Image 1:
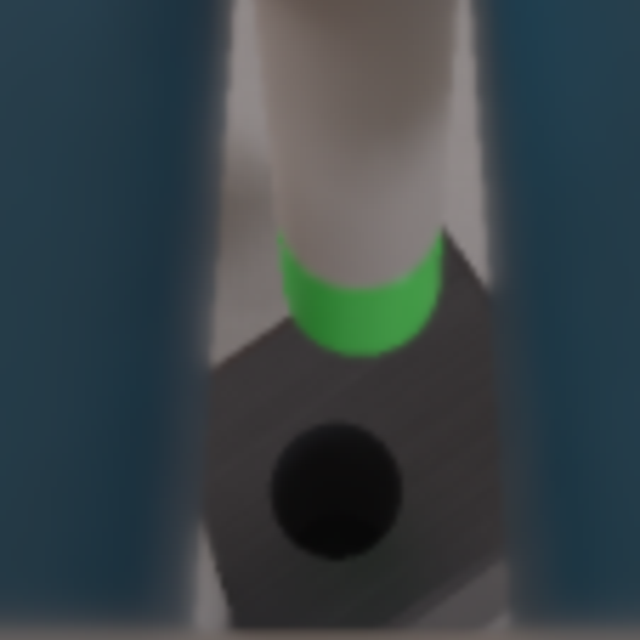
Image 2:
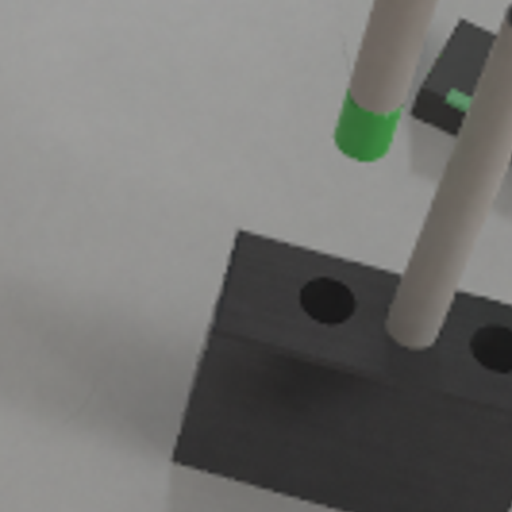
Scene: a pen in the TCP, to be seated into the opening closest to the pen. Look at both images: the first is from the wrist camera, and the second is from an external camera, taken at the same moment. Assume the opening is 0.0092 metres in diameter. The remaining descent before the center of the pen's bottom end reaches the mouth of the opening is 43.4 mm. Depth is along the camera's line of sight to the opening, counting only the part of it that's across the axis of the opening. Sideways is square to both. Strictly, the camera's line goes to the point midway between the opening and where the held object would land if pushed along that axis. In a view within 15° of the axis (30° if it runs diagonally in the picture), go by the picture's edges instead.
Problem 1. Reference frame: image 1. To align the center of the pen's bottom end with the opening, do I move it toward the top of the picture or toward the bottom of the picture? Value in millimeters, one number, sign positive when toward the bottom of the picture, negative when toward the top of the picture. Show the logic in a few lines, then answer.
Leading end at x=360, y=282, opening at x=336, y=490
Gap along the axis ≈ 43.4 mm
Pushed straight in, it lands at x=360, y=435
Its miss has a component of 55.3 px toward the top of the picture
Scale that way ≈ 14.87 px/mm
Offset = 55.3 / 14.87 = 3.7 mm
Answer: 3.7

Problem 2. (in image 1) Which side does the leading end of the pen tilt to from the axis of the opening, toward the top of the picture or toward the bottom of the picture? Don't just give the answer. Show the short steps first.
Leading end at x=360, y=282
30 mm back along its center line: x=357, y=87
If it were straight, that would be at x=361, y=117
The difference has a component of 30.1 px toward the top of the picture
At about 21.5 px/mm, that's 30.1 / 21.5 = 1.4 mm
Its tail end leans asin(1.4 / 30) = 3° that way, so its leading end points toward the bottom of the picture
Answer: Down

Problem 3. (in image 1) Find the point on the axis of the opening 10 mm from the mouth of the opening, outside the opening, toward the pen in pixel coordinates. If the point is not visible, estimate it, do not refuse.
x=335, y=463

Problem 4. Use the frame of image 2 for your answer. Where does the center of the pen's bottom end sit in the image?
x=361, y=142

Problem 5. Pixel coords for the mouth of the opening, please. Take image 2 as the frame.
x=327, y=301

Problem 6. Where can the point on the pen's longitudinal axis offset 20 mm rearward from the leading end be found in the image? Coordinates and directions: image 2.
x=386, y=61

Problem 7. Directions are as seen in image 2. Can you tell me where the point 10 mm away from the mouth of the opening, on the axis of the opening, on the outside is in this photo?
x=340, y=265

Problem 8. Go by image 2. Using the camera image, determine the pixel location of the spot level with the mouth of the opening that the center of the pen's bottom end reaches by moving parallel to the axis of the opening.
x=304, y=305

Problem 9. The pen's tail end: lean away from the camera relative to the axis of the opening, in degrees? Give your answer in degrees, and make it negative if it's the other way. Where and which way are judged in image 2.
-3

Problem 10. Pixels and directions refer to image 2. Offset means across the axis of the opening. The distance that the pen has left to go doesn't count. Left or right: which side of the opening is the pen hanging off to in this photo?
left

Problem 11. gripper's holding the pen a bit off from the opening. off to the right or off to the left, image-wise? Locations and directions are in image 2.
to the left
